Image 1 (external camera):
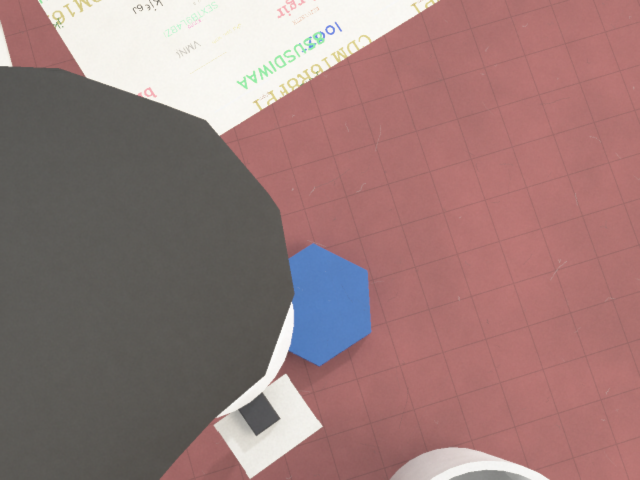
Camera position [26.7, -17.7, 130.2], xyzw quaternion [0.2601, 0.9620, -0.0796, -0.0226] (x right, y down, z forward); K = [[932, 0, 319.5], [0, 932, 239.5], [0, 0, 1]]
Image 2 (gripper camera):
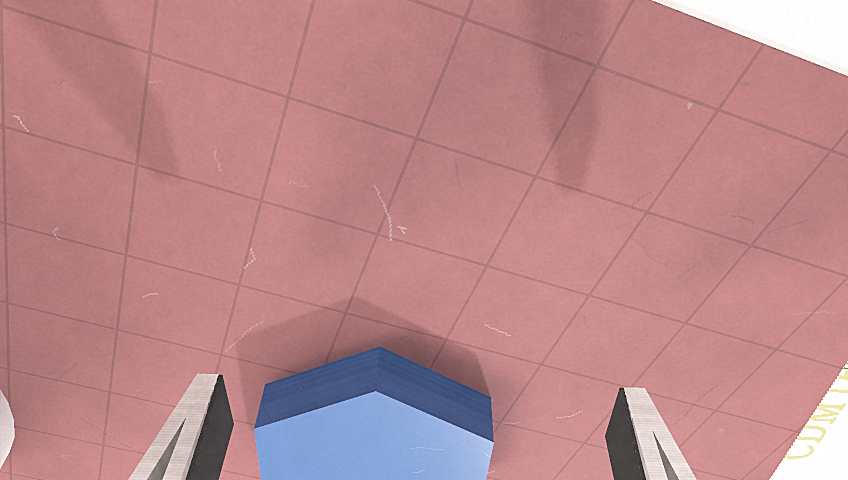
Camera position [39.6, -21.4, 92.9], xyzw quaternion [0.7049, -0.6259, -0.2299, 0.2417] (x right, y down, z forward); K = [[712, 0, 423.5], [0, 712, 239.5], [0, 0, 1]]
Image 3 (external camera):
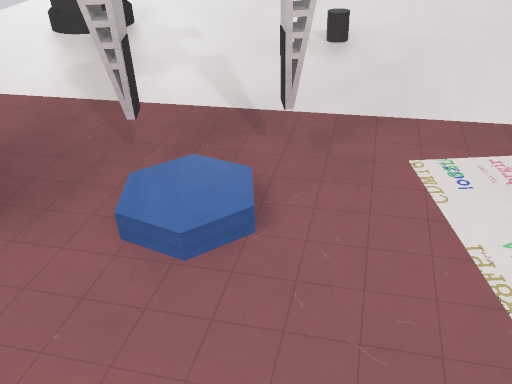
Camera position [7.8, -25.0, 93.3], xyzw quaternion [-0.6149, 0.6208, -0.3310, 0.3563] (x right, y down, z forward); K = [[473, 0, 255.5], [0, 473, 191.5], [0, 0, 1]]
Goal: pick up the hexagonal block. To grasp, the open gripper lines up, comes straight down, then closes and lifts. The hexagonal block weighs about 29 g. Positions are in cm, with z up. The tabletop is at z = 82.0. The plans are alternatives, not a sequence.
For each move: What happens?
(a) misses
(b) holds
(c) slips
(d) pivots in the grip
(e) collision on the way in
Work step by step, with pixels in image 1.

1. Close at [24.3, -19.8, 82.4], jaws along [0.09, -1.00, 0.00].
Open fingertips: [298, 280] and [376, 391]
Their height above the table: 0.4 cm
Way in: a finger hits the hexagonal block at [308, 270].
Answer: e

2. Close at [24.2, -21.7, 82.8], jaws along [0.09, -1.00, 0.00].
Open fingertips: [281, 247] and [360, 358]
Their height above the table: 0.8 cm
Way in: clear.
The fingers overlap it by 0.4 cm from their tips.
Width at the pads: 5.3 cm
Once gripped, the pads press on it head-on.
Weight: about 29 g
Center of mass: [316, 305], 0.2 cm horizontally from the middle of where it's gripped
The pads can hold that.
Answer: b

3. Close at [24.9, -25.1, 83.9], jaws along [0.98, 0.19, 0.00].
Open fingertips: [223, 293] and [327, 204]
Their height above the table: 1.9 cm
Way in: clear.
Between the pads: nothing. They close 0.7 cm short of it.
Answer: a

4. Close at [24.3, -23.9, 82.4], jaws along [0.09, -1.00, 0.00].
Open fingertips: [259, 213] and [335, 321]
Their height above the table: 0.4 cm
Way in: a finger hits the hexagonal block at [325, 329].
Answer: e

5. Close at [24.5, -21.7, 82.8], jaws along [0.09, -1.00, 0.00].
Open fingertips: [277, 249] and [355, 359]
Their height above the table: 0.8 cm
Way in: clear.
The fingers overlap it by 0.5 cm from their tips.
Width at the pads: 5.3 cm
Once gripped, the pads press on it head-on.
Weight: about 29 g
Center of mass: [316, 305], 0.0 cm horizontally from the middle of where it's gripped
The pads can hold that.
Answer: b
